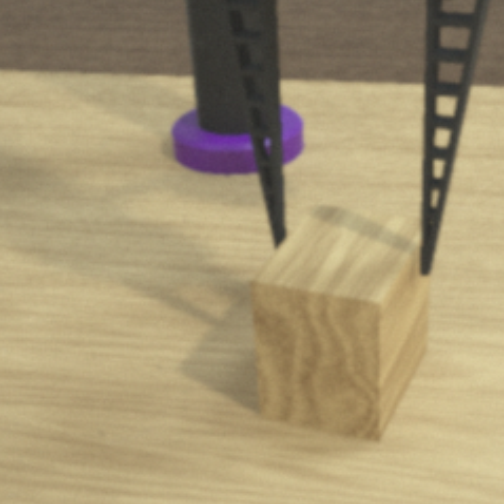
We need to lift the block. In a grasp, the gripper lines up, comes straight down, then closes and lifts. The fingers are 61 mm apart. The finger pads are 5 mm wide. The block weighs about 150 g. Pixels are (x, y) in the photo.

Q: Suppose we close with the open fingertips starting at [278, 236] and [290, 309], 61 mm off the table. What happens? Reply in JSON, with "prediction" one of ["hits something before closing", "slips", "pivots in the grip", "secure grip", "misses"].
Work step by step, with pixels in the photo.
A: Way in: clear.
The fingers overlap it by 6 mm from their tips.
They meet a corner or a slope.
That's too steep for friction to hold.
Answer: {"prediction": "slips"}
